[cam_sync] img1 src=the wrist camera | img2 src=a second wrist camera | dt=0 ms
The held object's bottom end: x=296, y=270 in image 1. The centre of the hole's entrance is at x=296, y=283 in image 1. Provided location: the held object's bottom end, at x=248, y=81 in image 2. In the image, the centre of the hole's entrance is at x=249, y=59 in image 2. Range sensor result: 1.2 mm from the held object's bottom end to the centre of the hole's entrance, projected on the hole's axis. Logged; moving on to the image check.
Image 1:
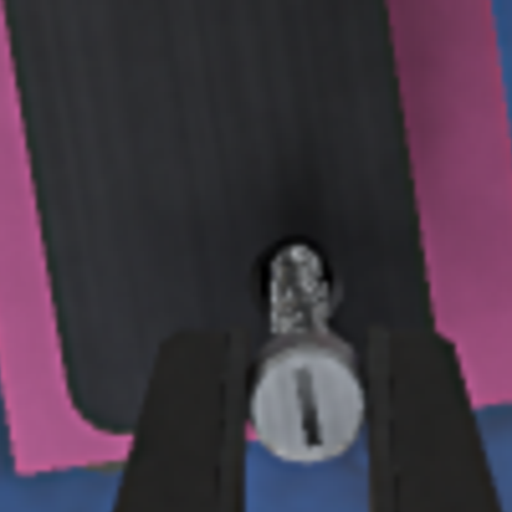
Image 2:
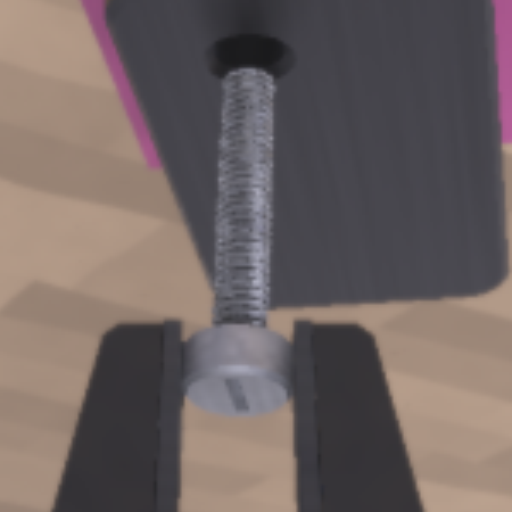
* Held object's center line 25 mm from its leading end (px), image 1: x=307, y=403
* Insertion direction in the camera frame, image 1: [0.00, -0.07, 1.00]
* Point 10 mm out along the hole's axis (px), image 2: x=249, y=176
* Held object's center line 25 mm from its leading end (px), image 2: x=237, y=388
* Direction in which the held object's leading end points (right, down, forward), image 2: [0.04, -0.77, 0.64]
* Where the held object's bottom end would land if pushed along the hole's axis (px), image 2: x=248, y=68
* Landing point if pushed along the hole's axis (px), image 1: x=296, y=266

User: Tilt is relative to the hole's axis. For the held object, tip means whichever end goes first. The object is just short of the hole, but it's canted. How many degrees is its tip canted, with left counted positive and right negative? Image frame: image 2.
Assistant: -2°

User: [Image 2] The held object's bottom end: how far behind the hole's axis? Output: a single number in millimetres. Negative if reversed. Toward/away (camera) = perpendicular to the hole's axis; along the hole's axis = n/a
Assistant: 1.3

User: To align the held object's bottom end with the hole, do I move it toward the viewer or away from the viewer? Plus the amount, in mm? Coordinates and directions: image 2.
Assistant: Toward, 1.3 mm

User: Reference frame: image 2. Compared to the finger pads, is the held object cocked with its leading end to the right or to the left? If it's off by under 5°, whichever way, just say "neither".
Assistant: neither

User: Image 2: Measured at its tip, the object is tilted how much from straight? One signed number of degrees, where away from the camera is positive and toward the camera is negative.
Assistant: +3°

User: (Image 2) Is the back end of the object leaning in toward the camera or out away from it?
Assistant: toward
